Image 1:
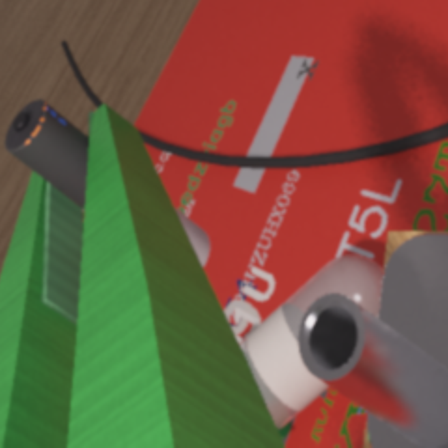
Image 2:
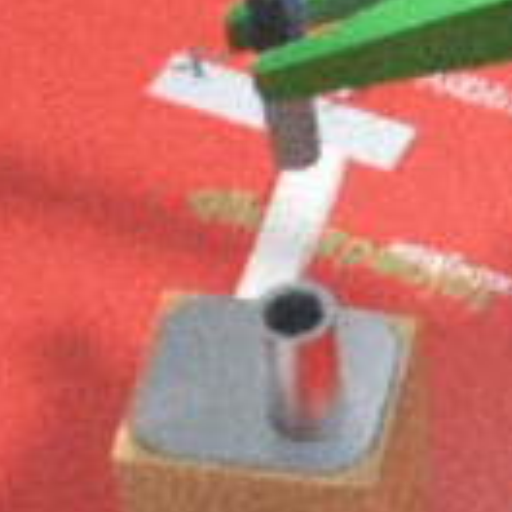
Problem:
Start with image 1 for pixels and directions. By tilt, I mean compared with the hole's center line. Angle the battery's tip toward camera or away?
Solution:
toward

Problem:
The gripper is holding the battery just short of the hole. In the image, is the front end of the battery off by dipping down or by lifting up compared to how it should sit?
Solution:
down

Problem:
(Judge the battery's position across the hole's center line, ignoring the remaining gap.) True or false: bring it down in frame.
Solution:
False

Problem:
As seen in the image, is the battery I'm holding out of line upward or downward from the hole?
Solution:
downward

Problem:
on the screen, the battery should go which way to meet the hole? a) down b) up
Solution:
b

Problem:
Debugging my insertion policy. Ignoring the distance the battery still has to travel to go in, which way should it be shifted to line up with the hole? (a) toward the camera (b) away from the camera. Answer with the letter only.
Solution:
b

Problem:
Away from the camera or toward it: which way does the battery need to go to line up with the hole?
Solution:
away
